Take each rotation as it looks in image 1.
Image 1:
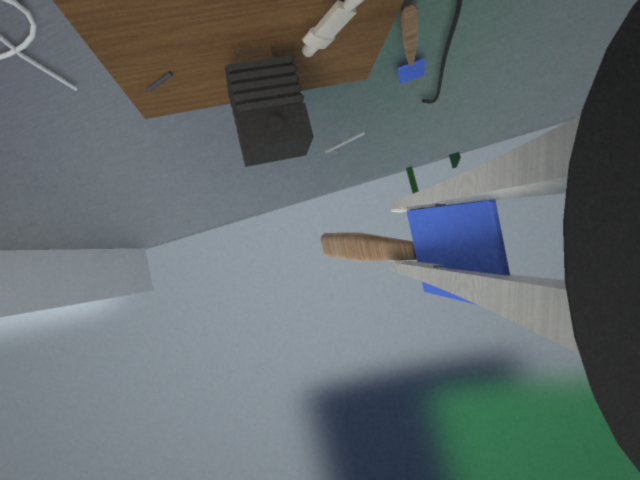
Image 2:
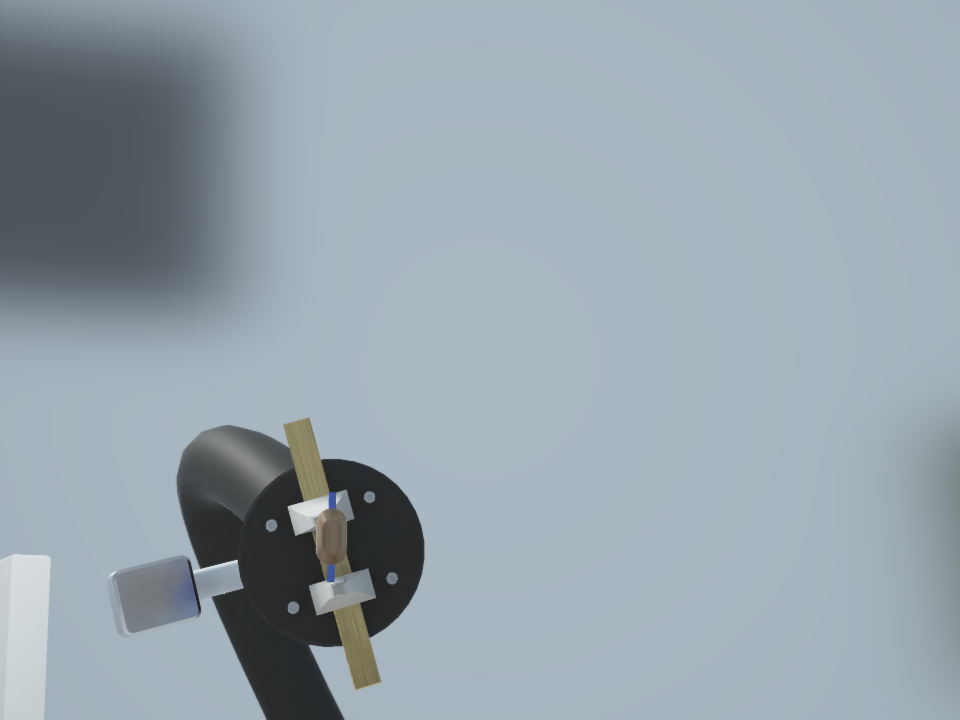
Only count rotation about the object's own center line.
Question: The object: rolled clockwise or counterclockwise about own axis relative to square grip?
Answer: Counterclockwise

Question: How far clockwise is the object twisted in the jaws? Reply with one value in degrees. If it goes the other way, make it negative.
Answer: -16
